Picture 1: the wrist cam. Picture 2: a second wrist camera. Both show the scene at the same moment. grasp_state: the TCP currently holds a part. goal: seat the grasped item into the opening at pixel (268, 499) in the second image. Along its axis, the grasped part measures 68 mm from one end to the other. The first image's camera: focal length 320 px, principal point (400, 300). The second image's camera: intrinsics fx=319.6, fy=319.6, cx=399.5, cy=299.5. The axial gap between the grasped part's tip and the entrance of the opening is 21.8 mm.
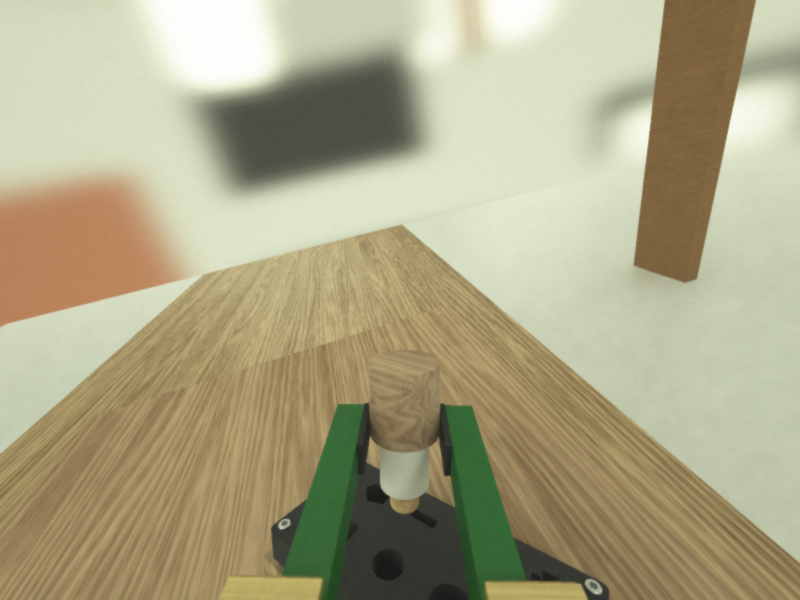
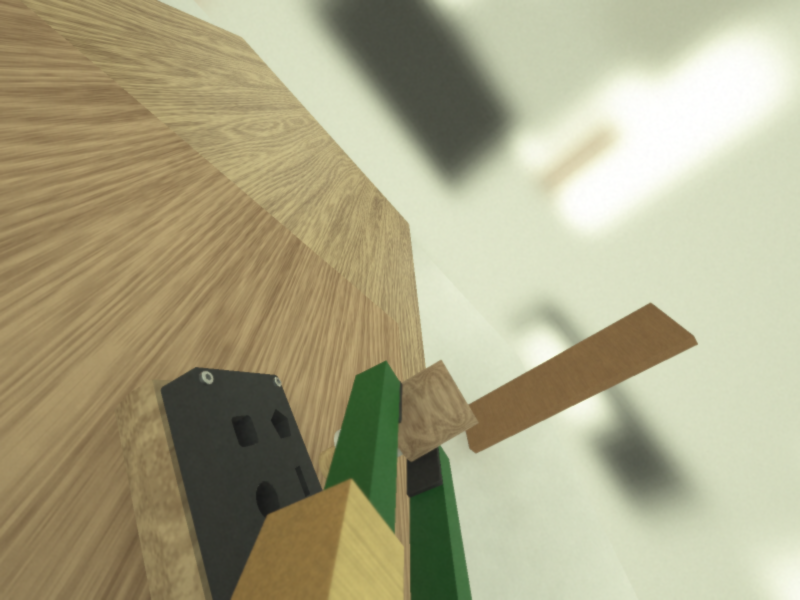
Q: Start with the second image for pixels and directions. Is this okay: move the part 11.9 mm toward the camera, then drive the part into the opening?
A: Yes. It's already straight, so go ahead.
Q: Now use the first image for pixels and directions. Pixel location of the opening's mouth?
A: (388, 563)
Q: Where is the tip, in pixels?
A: (404, 502)
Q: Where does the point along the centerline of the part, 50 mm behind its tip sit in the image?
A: (404, 400)
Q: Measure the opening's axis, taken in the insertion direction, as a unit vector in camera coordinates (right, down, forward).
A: [0.00, 0.99, 0.16]
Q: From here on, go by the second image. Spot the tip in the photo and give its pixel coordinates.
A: (326, 467)
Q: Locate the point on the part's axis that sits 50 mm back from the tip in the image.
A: (424, 410)
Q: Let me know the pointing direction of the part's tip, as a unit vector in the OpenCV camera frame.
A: [-0.86, 0.51, 0.02]
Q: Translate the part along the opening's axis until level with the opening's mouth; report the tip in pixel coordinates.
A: (284, 491)
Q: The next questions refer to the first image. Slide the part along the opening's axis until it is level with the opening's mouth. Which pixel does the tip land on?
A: (404, 543)
